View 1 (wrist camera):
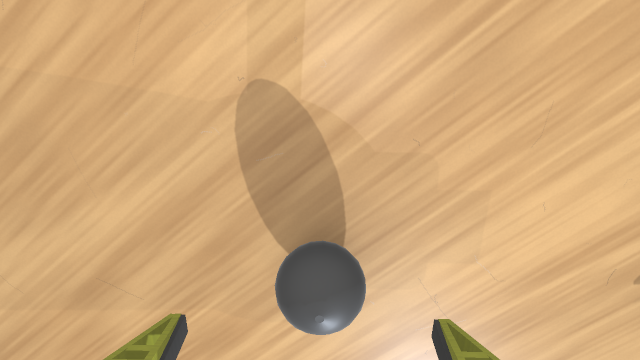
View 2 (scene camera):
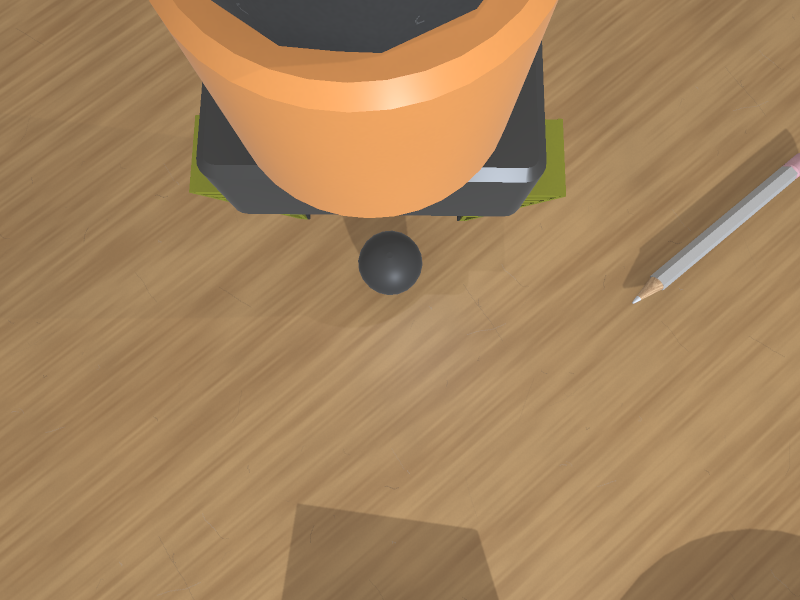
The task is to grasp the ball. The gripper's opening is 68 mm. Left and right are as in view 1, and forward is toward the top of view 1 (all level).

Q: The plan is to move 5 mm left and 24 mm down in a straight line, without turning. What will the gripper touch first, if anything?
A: Nothing
